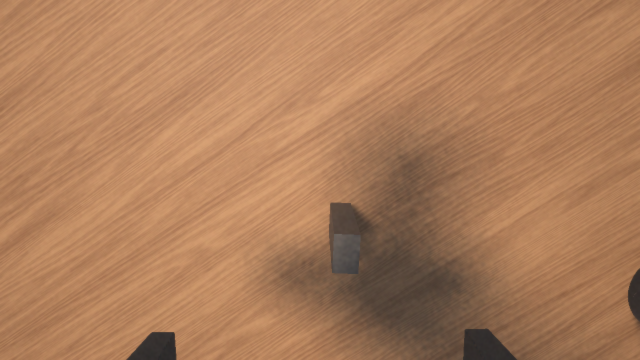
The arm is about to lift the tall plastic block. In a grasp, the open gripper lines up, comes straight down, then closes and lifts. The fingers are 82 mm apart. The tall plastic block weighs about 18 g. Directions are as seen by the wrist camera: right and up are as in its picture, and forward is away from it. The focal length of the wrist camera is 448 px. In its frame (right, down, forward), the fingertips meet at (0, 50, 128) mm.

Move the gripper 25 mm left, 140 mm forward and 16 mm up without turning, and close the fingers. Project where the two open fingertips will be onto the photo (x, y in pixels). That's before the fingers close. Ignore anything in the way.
(210, 237) and (347, 235)

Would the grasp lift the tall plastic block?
No

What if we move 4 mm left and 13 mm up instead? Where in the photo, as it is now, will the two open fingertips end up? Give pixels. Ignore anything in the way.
(161, 312) and (448, 309)

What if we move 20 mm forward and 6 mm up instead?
(196, 315) and (443, 312)
